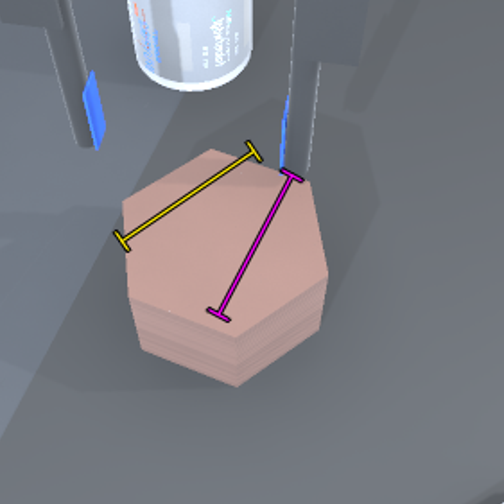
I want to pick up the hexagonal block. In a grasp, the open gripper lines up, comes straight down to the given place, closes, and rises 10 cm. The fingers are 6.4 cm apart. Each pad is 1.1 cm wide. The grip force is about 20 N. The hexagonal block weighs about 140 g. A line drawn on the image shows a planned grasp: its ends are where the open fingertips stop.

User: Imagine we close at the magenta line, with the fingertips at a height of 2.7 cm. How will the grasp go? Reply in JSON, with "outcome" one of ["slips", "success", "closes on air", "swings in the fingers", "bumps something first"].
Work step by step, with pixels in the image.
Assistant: Open fingertips: (218, 314) and (292, 175)
Way in: a finger hits the hexagonal block at (203, 290).
Answer: {"outcome": "bumps something first"}
